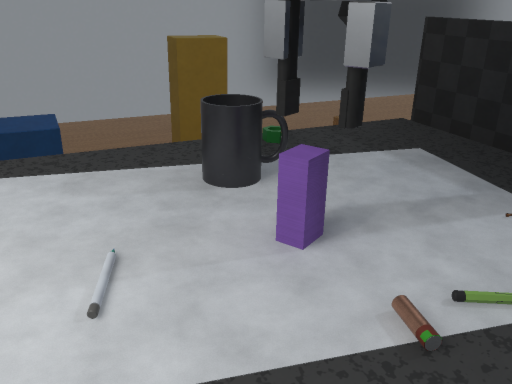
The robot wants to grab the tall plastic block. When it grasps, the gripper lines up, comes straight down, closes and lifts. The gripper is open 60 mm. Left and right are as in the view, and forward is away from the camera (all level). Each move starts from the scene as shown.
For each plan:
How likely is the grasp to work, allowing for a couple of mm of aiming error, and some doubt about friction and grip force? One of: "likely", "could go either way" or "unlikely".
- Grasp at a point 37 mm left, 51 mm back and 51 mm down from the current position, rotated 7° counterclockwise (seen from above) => unlikely
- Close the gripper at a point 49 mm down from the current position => likely
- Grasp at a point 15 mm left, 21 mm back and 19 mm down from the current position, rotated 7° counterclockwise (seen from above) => unlikely
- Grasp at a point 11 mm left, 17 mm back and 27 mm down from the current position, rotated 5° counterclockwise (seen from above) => could go either way
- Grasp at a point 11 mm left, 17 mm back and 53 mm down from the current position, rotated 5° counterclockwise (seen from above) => likely
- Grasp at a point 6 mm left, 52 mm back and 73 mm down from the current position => unlikely
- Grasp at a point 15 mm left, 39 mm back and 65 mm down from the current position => likely
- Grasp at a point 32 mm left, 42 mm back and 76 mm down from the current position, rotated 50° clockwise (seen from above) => unlikely
